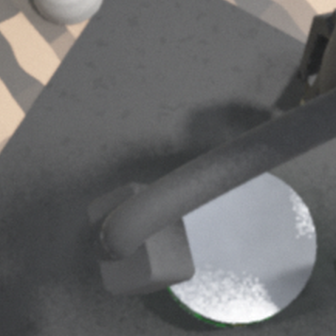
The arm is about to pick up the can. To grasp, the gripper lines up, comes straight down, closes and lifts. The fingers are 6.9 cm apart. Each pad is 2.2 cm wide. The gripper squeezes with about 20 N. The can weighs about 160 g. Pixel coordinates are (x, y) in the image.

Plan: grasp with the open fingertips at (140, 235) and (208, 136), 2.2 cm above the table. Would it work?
No
